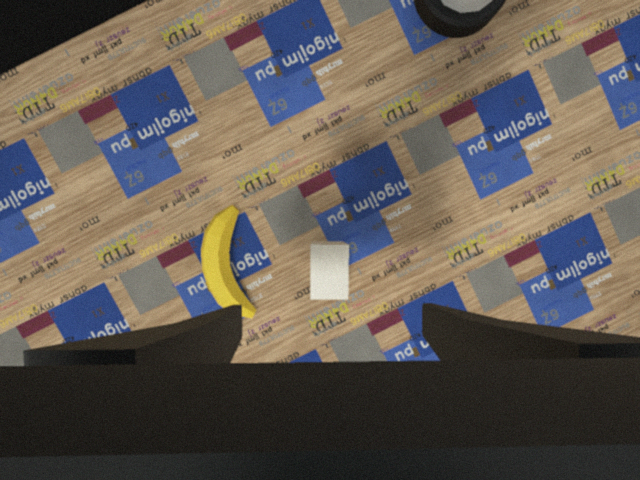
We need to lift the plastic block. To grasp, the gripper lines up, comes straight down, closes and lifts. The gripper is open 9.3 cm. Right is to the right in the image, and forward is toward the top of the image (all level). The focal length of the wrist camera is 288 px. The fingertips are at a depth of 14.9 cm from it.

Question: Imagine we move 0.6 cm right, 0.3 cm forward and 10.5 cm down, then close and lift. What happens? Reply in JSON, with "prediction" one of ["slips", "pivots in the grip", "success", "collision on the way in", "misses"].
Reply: {"prediction": "misses"}

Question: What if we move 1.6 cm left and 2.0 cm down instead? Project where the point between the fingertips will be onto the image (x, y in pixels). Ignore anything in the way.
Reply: (303, 308)

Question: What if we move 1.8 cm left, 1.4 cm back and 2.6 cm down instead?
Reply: (299, 327)

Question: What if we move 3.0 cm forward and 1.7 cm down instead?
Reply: (330, 258)

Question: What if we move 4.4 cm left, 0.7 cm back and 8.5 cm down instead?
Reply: (271, 293)

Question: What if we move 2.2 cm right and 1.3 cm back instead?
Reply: (375, 343)

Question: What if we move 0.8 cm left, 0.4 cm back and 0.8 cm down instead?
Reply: (317, 322)

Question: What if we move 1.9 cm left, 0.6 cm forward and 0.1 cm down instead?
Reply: (295, 308)

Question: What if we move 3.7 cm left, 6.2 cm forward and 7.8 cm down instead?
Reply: (278, 208)
